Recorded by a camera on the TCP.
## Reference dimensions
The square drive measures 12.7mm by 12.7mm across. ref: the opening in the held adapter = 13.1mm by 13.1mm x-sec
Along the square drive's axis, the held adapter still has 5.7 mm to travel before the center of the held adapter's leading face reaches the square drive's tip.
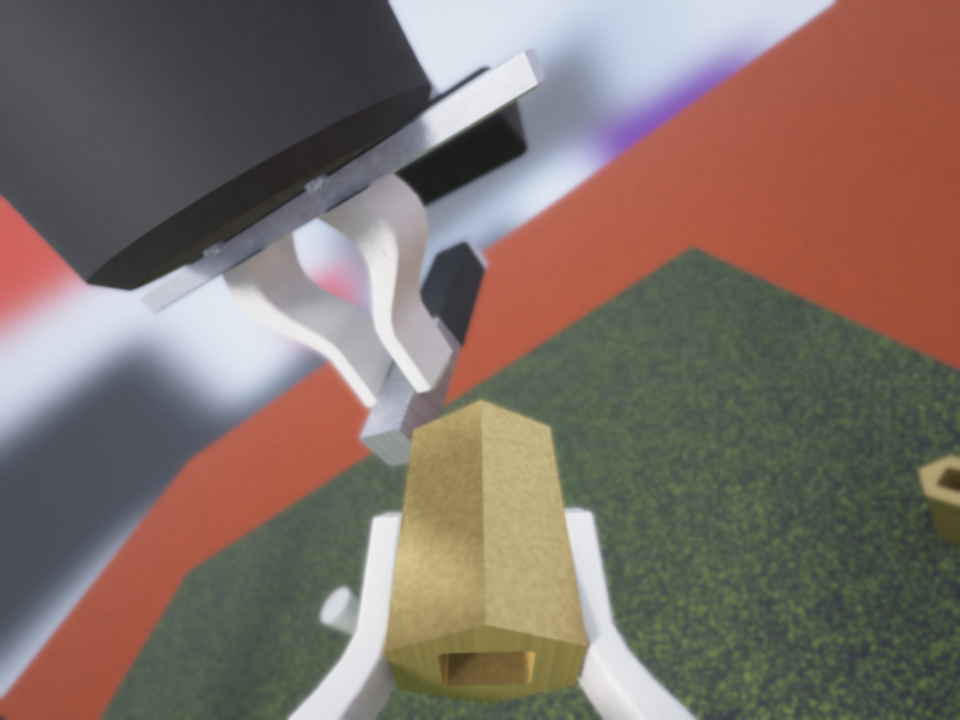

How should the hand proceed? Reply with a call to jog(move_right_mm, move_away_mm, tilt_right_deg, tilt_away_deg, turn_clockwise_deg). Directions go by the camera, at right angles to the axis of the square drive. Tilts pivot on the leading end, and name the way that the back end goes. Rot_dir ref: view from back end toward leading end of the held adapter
jog(-19.2, 18.0, -9, 9, -30)
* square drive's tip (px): (393, 448)
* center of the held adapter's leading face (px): (482, 452)
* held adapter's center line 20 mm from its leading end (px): (484, 543)
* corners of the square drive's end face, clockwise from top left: (357, 438), (397, 428), (429, 458), (390, 466)
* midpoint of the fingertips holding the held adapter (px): (483, 525)
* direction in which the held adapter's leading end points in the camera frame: [-0.02, -0.63, 0.78]
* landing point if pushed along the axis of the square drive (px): (486, 430)
